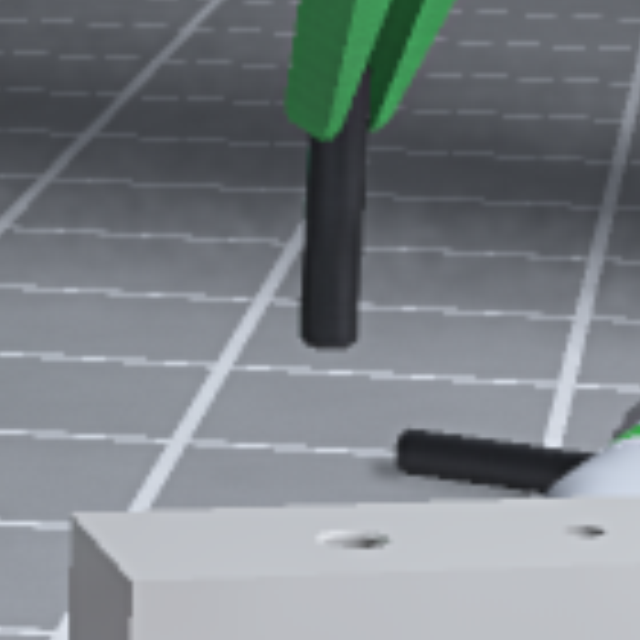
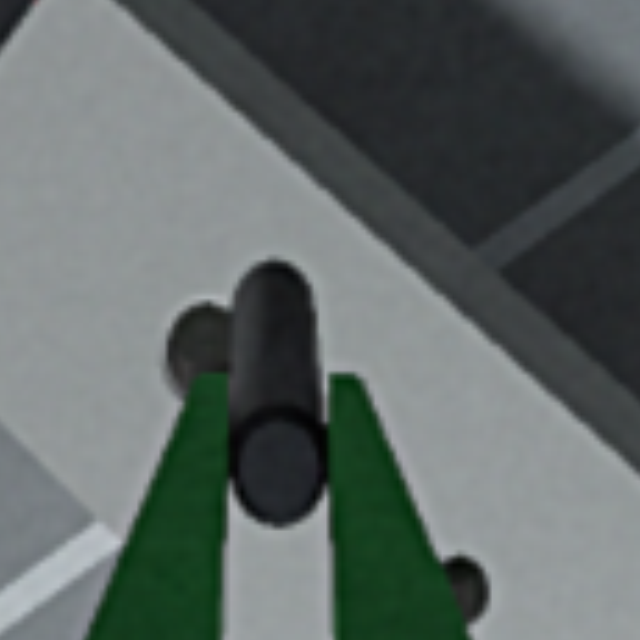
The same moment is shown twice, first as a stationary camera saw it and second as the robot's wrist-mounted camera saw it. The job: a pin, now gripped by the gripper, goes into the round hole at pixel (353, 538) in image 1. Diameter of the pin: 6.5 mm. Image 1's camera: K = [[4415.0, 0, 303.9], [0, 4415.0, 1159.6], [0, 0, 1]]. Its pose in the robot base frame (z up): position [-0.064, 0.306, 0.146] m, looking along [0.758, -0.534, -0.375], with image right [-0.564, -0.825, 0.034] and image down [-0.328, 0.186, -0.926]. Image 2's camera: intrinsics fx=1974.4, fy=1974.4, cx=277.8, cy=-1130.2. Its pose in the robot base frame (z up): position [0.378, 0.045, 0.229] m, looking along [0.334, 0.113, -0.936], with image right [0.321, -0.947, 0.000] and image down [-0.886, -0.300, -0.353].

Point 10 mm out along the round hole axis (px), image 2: (202, 396)
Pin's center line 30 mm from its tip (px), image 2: (279, 465)
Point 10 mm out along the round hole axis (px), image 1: (356, 448)
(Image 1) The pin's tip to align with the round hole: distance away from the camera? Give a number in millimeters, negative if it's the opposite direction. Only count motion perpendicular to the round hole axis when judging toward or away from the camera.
-9.6
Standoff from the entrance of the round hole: 19.1 mm
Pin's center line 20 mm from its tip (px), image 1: (336, 160)
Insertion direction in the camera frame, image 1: [-0.03, 0.93, 0.38]
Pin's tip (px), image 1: (327, 345)
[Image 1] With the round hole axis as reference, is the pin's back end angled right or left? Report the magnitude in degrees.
Right, 1 degree
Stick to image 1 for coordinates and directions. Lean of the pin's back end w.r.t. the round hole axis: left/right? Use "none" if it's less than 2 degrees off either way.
none
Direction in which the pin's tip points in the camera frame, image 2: [-0.01, 0.35, 0.94]
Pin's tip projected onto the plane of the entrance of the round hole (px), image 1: (321, 516)
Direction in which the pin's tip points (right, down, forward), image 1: [-0.05, 0.93, 0.37]
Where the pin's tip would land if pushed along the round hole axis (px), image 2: (273, 233)
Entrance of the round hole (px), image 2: (206, 352)
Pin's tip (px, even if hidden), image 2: (273, 306)
